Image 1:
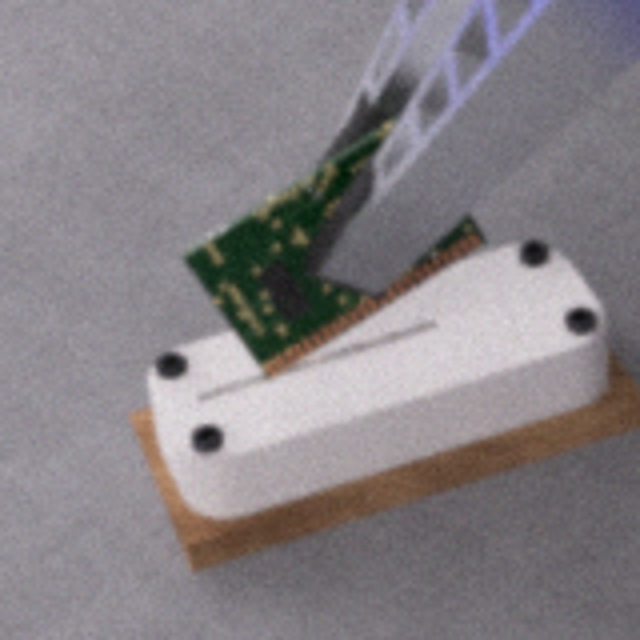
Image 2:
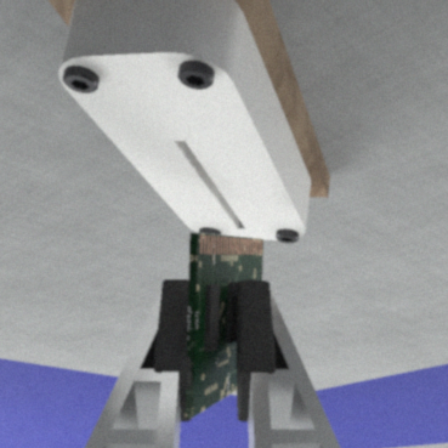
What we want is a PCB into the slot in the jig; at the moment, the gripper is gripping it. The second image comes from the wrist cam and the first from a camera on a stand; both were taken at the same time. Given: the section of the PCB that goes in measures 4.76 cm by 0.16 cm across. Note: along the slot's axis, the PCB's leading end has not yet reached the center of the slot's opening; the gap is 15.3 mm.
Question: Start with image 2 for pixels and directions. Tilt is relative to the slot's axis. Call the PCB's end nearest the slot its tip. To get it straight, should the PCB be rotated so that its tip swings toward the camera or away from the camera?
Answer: Away from the camera
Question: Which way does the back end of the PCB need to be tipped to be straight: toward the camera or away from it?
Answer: The back end needs to be tipped toward the camera.
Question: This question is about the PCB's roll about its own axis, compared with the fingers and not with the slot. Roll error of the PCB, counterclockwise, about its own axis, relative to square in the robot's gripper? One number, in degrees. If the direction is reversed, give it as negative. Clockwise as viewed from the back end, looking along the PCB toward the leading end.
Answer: 18.6
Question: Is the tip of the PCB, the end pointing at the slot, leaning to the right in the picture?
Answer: No
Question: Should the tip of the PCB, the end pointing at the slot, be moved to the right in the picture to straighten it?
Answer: Yes
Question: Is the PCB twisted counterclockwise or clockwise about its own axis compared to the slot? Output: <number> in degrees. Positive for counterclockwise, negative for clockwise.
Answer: -0.8
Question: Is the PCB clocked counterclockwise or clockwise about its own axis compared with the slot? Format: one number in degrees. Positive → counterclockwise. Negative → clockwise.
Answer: -0.8
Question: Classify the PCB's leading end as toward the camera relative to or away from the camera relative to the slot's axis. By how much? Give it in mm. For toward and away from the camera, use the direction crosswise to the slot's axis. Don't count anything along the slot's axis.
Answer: 12 mm toward
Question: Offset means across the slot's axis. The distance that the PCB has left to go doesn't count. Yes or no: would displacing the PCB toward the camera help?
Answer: No
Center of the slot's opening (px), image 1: (319, 360)
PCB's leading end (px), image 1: (377, 310)
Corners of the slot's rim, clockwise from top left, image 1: (197, 394), (434, 320), (438, 326), (200, 400)
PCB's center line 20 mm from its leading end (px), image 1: (331, 239)
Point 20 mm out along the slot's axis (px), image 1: (307, 276)
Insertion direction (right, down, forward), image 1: [0.13, 0.88, 0.47]
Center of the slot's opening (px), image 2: (214, 191)
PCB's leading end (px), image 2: (232, 235)
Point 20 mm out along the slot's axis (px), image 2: (203, 269)
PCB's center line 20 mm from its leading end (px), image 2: (229, 326)
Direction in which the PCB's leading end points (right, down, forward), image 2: [0.03, -1.00, -0.06]
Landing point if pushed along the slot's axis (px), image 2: (241, 172)
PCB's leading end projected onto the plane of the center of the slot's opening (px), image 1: (385, 374)
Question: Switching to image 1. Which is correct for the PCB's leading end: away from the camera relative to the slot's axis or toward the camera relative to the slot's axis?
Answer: Toward
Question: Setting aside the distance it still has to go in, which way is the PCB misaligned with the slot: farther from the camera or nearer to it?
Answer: Nearer
